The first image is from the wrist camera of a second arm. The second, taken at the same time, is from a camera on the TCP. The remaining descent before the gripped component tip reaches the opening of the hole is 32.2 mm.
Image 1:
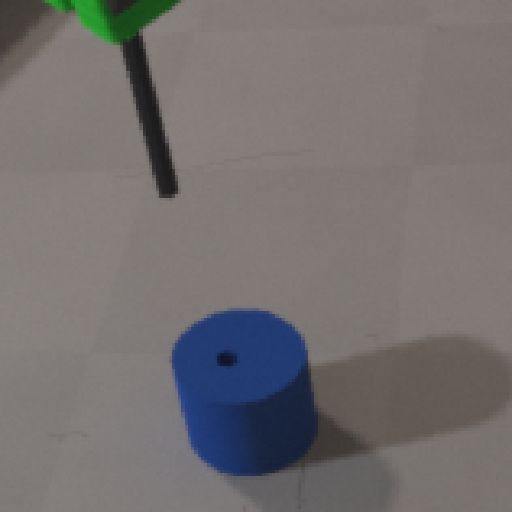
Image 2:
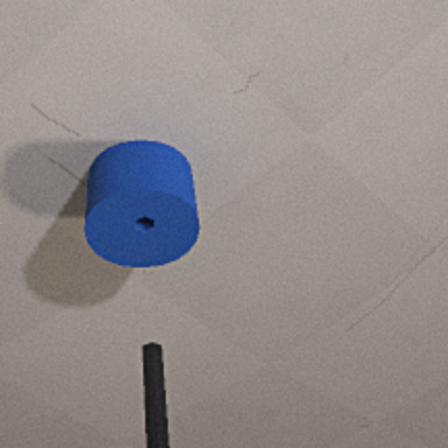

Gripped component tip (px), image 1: (169, 192)
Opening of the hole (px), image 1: (227, 358)
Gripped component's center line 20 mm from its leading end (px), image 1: (137, 64)
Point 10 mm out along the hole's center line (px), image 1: (217, 307)
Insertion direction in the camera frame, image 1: [0.08, 0.80, 0.60]
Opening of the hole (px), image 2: (144, 224)
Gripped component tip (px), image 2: (152, 347)
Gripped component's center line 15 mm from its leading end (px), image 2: (156, 430)
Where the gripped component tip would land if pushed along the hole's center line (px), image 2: (145, 208)
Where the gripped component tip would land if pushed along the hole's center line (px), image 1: (206, 370)
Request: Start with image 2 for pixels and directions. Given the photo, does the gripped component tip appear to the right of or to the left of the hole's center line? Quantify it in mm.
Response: 0 mm
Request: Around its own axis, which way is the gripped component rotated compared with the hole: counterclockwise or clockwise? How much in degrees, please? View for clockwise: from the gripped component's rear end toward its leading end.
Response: Unclear from this view: probably between 12° clockwise and 26° counterclockwise. I'd look again from closer, or from another side.
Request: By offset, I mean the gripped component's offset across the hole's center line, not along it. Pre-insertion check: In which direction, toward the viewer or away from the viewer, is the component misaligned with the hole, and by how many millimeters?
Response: Toward the viewer, 4 mm
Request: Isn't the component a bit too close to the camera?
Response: Yes
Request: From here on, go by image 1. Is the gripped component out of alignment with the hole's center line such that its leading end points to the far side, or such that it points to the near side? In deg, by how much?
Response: Far side, 1°
